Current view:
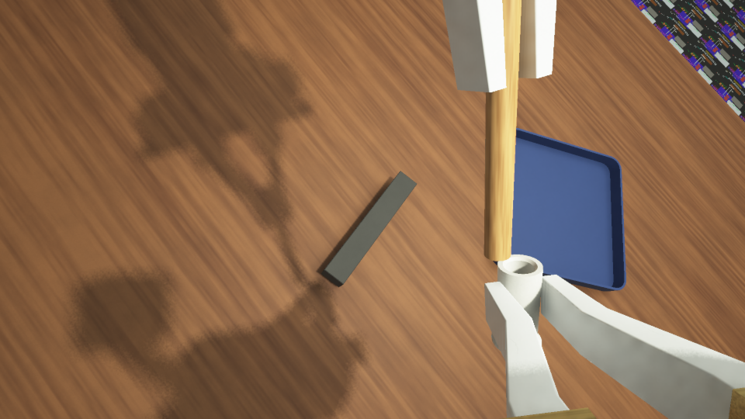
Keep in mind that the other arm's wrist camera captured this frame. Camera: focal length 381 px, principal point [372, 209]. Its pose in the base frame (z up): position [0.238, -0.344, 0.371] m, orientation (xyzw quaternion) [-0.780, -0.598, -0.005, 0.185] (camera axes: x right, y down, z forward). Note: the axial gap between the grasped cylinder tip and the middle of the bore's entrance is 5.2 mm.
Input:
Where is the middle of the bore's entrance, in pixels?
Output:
[519, 265]
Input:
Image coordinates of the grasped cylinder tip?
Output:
[497, 254]
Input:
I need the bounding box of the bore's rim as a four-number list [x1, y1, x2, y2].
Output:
[505, 258, 534, 272]
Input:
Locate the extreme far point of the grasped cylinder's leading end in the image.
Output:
[497, 248]
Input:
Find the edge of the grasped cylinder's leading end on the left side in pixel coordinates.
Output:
[484, 253]
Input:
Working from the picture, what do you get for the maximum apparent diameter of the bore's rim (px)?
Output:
29
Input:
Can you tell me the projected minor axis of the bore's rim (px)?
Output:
14
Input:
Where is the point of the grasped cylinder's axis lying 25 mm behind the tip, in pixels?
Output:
[499, 180]
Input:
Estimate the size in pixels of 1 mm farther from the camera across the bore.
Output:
1.6
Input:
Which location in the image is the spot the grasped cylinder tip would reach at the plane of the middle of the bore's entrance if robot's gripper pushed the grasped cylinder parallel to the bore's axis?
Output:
[496, 268]
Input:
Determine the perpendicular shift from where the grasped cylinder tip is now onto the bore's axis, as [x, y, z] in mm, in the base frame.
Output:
[1.0, 7.6, 1.5]
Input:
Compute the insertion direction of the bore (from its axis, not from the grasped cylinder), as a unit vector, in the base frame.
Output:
[0.81, 0.01, -0.59]
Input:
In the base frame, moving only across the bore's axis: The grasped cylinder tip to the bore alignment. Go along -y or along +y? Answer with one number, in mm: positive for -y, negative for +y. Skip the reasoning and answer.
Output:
-7.6
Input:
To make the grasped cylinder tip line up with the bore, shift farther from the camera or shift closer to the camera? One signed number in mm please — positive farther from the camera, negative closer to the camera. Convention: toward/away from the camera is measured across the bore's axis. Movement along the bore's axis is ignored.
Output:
3.4
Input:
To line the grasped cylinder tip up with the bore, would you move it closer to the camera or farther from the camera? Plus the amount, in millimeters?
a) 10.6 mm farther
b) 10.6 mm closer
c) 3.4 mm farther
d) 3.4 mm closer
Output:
c
